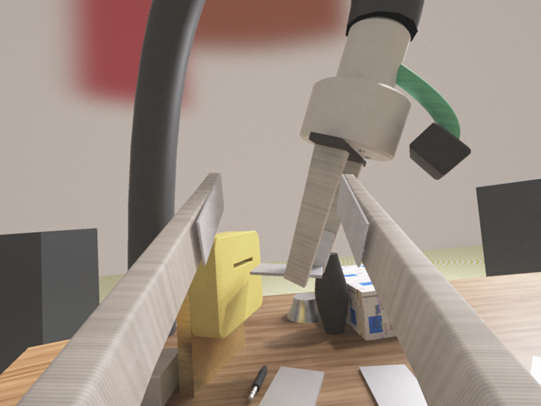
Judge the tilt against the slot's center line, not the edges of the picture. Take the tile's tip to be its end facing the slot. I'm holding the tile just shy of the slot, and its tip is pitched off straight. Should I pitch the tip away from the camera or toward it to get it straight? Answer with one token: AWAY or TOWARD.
AWAY
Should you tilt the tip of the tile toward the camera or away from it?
away
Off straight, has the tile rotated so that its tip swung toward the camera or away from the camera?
Toward the camera
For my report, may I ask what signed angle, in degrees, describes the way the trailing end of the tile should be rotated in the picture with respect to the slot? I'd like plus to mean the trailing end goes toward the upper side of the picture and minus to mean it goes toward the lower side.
+3°
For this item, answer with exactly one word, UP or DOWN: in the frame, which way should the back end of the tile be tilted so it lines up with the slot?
UP
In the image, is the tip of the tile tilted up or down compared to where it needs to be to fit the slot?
up
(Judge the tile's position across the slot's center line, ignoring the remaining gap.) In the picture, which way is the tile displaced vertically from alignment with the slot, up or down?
Down
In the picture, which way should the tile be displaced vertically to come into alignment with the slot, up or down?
Up
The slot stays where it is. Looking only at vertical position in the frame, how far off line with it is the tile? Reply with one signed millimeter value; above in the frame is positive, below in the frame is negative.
-6 mm
